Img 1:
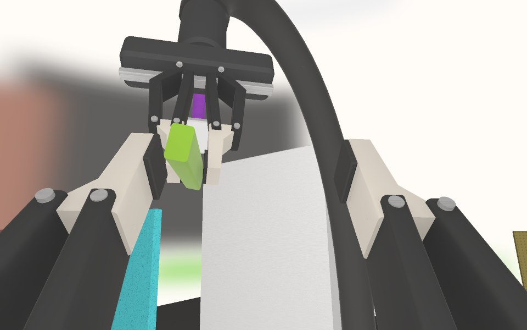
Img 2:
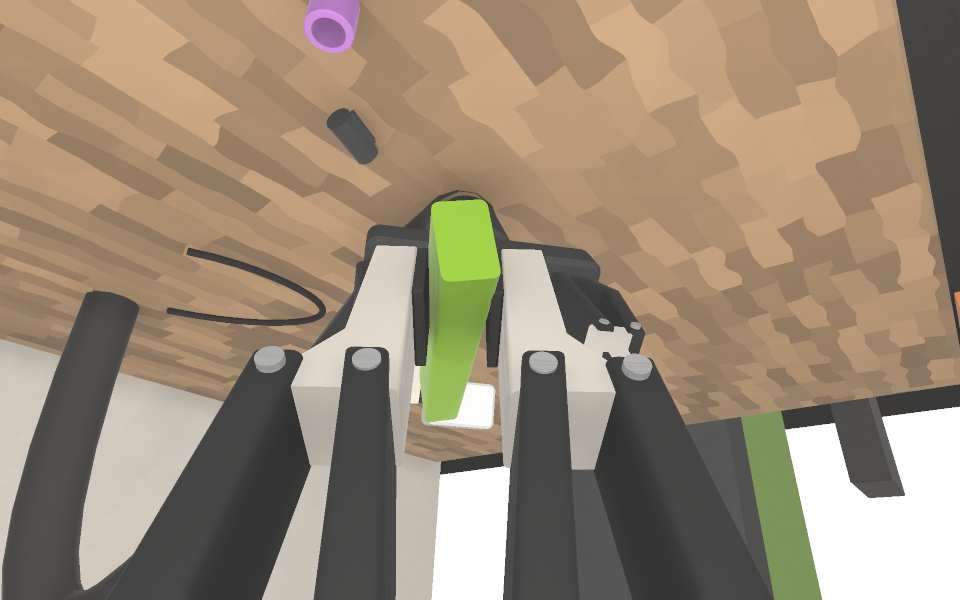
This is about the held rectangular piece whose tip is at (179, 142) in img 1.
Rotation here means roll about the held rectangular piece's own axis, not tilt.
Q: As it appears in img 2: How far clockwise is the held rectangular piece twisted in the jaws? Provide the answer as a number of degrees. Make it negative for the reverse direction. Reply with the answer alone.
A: -9

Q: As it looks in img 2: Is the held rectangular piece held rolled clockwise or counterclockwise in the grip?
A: Counterclockwise

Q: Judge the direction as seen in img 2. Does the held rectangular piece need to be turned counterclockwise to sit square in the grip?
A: No

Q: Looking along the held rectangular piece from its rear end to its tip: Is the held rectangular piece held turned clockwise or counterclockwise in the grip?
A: Counterclockwise
